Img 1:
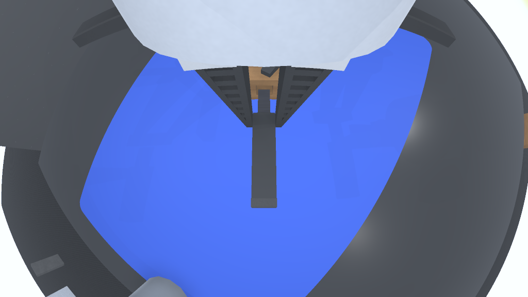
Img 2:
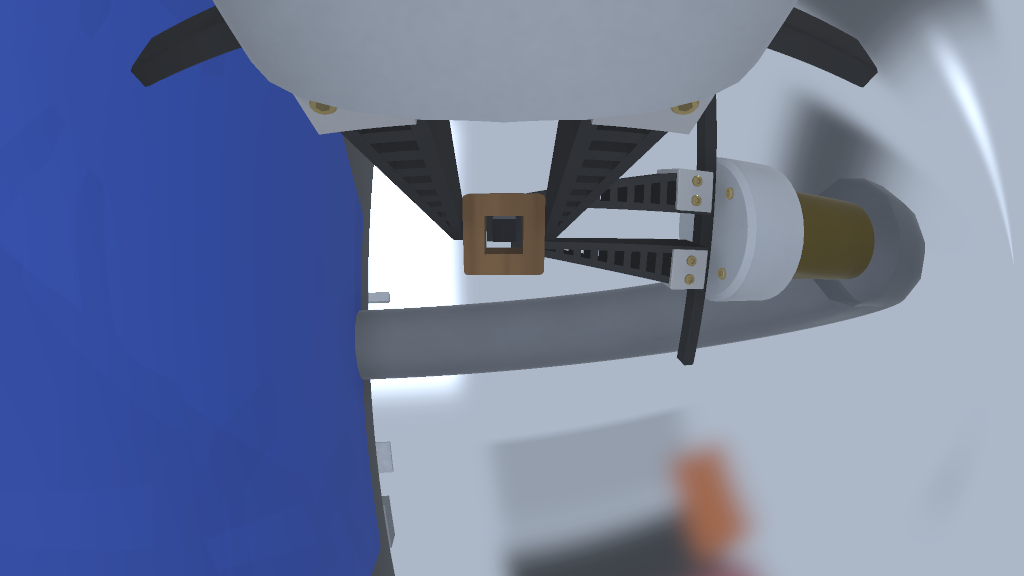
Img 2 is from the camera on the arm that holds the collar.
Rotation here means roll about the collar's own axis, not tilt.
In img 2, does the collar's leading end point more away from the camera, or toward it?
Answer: Away
